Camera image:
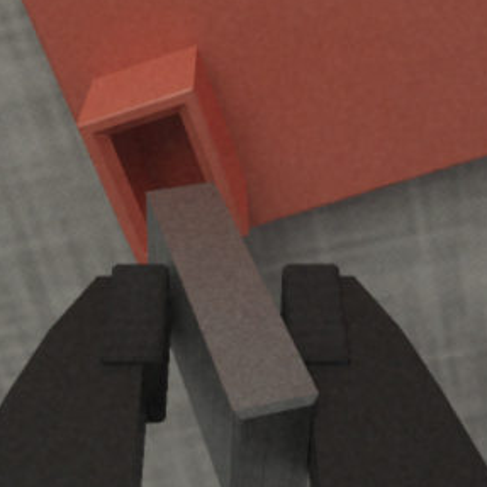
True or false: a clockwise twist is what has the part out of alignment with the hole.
True
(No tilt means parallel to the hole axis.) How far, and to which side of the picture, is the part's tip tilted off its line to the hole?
18° to the left
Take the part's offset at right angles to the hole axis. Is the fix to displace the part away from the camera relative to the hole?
No
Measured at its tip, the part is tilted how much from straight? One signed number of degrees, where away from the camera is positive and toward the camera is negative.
-10°
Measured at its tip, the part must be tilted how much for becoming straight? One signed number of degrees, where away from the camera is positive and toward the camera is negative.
+10°
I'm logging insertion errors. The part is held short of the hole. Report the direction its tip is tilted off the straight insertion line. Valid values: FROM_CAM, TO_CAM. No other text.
TO_CAM
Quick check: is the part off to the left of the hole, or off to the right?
It's off to the right.
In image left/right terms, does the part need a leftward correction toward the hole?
Yes
